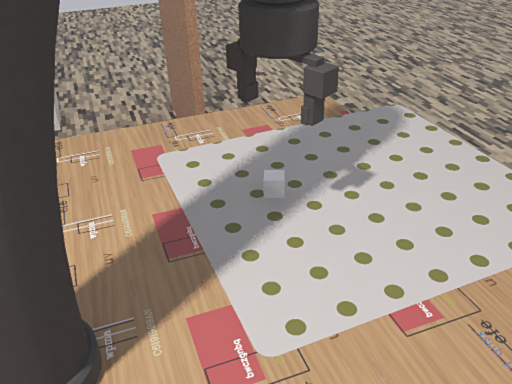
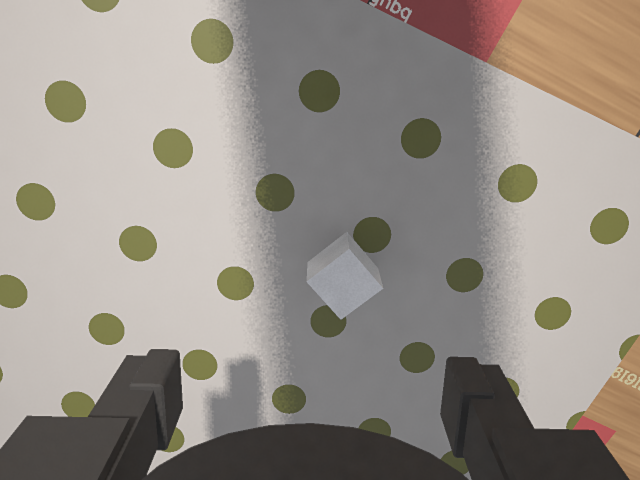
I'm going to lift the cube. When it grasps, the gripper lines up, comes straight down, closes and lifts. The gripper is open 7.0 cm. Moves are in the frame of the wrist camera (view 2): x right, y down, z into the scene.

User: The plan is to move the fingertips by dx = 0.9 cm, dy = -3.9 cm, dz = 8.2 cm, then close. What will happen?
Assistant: It slips out as the fingers close.

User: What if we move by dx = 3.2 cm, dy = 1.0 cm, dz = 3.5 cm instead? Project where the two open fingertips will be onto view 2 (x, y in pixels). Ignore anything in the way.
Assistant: (303, 383) and (515, 388)

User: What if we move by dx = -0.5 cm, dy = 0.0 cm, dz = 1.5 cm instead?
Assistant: (176, 367) and (414, 373)

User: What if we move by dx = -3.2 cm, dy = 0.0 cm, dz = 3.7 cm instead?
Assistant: (114, 352) and (324, 357)

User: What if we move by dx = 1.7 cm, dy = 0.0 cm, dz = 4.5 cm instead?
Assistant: (261, 347) and (462, 352)

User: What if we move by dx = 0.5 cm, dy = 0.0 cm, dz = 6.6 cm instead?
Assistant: (235, 337) and (417, 342)

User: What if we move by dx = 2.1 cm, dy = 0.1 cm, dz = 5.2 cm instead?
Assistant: (276, 347) and (470, 352)

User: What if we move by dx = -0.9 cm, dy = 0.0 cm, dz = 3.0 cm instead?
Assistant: (176, 356) and (393, 362)
